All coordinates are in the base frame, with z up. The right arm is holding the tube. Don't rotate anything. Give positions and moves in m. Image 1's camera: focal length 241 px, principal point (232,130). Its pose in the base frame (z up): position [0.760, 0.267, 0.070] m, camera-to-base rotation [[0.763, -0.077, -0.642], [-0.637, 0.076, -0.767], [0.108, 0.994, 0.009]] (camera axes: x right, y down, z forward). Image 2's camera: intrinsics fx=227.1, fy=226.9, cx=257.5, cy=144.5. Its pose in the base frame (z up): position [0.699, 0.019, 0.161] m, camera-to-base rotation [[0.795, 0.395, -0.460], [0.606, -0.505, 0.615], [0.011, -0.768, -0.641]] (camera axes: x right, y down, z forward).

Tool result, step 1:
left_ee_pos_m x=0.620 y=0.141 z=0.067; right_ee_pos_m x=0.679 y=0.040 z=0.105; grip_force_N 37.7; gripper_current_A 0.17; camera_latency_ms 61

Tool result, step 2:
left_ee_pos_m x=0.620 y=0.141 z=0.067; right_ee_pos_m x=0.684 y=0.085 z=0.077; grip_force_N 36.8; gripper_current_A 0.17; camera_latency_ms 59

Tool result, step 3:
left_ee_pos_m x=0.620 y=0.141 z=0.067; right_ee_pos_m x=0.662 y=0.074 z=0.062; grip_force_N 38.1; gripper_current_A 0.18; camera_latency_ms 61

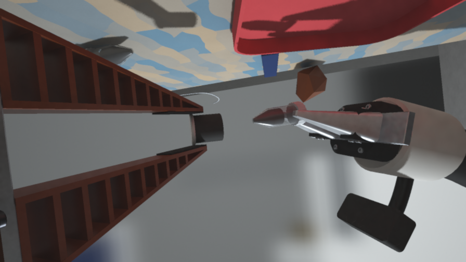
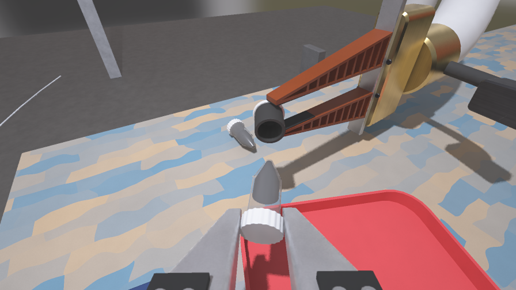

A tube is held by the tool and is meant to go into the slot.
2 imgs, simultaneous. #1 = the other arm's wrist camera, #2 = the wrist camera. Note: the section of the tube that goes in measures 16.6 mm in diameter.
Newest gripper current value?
0.18 A

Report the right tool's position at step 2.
x=0.684 y=0.085 z=0.077

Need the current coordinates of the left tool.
x=0.620 y=0.141 z=0.067
